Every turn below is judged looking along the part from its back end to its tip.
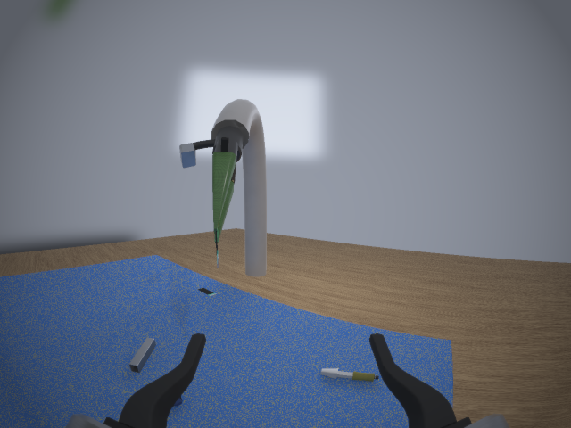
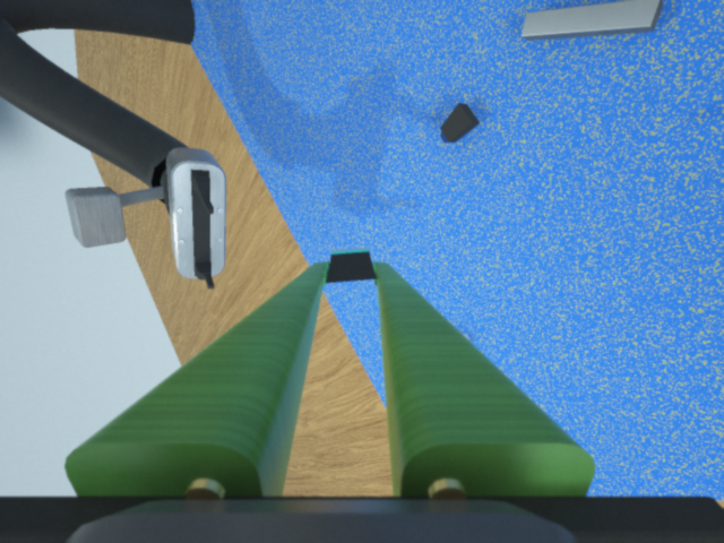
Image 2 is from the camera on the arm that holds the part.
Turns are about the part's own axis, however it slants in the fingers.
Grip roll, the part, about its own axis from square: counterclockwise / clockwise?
counterclockwise
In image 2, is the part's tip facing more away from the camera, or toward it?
away
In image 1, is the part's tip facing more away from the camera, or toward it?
toward
